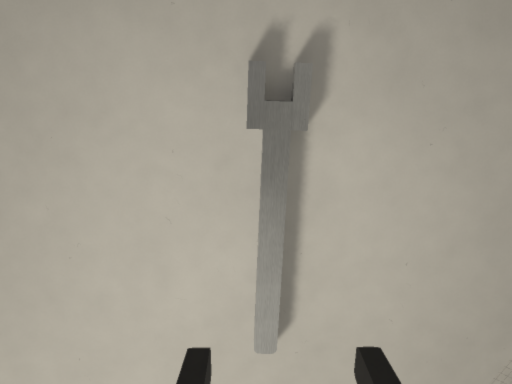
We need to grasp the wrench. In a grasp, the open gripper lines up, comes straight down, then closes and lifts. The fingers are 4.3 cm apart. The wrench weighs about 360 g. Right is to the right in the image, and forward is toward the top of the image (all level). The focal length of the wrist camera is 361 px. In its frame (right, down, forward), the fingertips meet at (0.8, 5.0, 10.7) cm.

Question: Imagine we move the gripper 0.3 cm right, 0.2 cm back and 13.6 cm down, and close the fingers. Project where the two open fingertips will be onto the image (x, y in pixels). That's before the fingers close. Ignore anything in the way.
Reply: (237, 210) and (302, 210)

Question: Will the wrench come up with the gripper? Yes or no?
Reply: No
